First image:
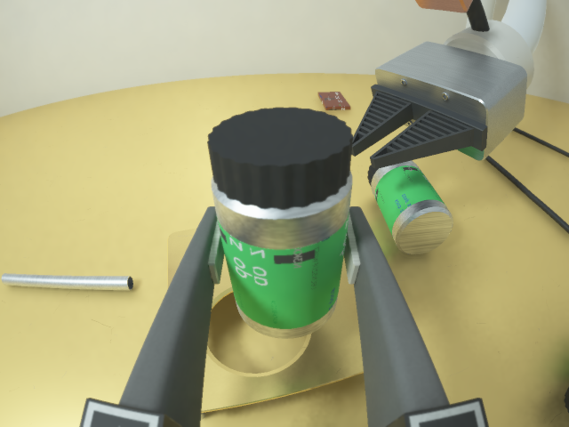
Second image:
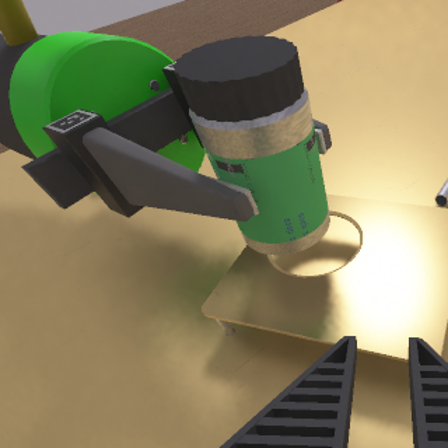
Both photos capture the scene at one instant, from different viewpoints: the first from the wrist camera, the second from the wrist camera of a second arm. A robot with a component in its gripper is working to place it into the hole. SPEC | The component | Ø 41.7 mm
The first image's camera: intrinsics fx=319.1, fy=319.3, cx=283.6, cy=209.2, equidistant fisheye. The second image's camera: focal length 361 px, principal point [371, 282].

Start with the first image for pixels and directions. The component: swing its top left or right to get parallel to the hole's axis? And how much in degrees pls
0 degrees

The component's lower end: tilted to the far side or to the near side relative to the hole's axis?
near side

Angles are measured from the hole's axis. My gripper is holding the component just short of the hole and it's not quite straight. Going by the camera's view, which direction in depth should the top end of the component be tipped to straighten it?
Toward the camera

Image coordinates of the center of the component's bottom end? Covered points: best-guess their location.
[286, 298]

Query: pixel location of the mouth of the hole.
[255, 324]

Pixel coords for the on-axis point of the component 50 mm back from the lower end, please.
[282, 200]

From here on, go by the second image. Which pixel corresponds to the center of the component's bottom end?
[287, 226]

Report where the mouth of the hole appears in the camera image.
[315, 241]

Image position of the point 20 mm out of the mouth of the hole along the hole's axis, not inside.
[307, 212]

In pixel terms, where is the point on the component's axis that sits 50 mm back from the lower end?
[257, 126]

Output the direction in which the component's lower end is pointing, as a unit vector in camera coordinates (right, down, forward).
[0.05, 0.64, 0.77]

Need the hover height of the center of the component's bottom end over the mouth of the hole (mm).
22.1 mm

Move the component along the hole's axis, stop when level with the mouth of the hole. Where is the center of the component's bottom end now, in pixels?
[298, 259]

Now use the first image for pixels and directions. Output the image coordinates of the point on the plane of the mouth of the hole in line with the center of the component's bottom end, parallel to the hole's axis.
[287, 324]

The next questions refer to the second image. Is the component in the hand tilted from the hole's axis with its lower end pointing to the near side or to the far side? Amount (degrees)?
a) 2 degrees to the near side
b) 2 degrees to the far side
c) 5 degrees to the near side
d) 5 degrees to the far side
b

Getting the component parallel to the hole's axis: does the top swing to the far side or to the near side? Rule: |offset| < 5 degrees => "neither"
neither

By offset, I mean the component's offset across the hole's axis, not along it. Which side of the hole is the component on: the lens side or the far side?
the lens side

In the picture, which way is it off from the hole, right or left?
left

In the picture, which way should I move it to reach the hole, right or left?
right
